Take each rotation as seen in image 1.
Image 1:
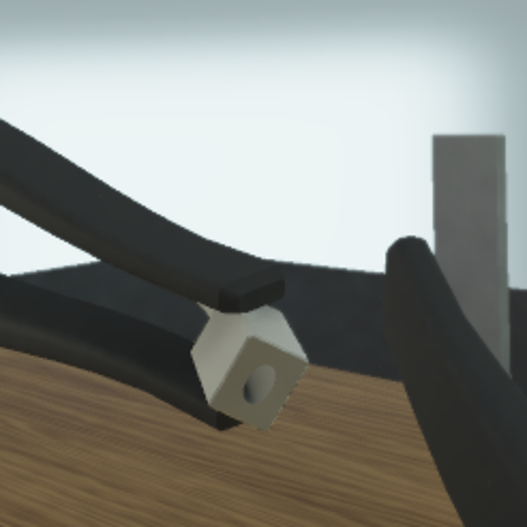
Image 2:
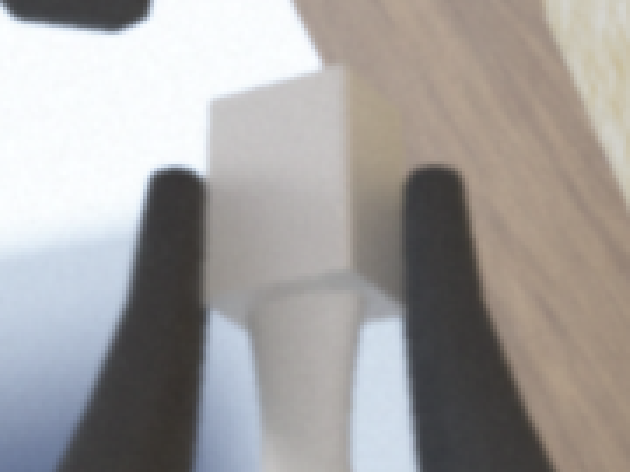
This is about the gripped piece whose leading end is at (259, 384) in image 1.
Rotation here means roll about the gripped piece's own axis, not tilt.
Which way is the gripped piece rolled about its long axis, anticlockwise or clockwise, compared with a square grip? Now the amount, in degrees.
clockwise, 29°
